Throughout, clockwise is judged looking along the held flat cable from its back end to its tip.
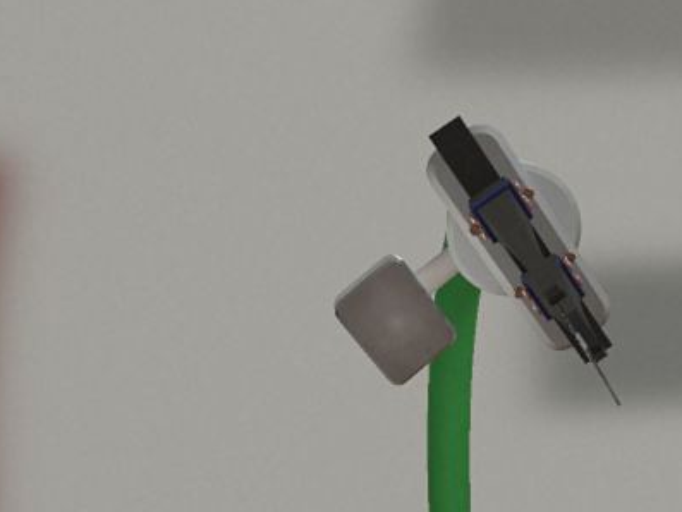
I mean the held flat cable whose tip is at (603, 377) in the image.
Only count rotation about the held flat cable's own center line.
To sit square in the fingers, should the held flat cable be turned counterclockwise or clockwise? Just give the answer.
clockwise
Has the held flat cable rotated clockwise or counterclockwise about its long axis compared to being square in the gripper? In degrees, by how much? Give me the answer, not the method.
4° counterclockwise
